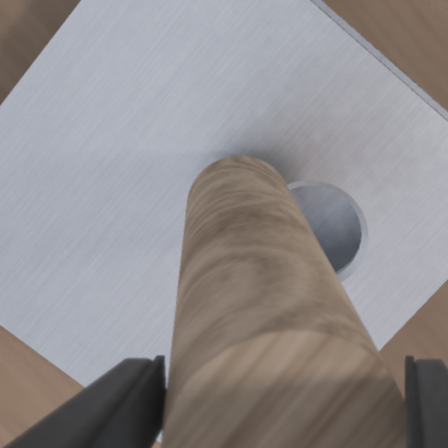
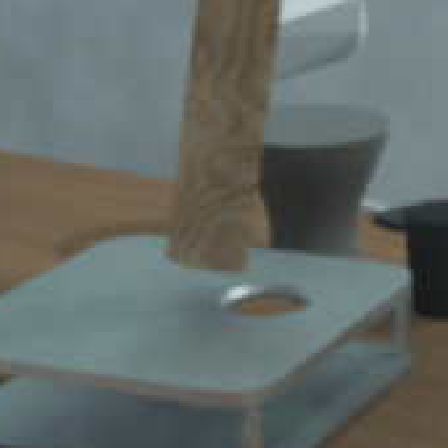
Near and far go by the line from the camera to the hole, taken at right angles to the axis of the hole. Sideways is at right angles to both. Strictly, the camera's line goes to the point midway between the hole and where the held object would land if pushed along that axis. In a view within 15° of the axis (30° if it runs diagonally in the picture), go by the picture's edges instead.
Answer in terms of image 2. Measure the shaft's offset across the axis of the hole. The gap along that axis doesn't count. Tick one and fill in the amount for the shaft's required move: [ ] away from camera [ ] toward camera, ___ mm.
Toward camera, 6.7 mm
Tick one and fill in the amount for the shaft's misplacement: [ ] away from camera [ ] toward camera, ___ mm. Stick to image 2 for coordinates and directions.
Away from camera, 6.7 mm
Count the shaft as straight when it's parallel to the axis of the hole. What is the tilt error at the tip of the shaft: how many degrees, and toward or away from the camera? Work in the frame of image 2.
6° toward the camera
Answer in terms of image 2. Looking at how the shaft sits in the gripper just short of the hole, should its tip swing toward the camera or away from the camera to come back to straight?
Its tip should swing 6° away from the camera.
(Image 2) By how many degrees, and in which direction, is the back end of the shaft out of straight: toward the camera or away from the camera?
6°, away from the camera
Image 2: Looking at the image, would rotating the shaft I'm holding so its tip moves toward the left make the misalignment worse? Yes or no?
Yes
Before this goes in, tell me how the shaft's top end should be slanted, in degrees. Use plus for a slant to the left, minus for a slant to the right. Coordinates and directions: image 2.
+12°
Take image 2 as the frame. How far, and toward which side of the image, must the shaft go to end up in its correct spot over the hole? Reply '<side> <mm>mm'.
right 16.4mm
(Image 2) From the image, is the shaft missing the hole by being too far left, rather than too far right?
Yes
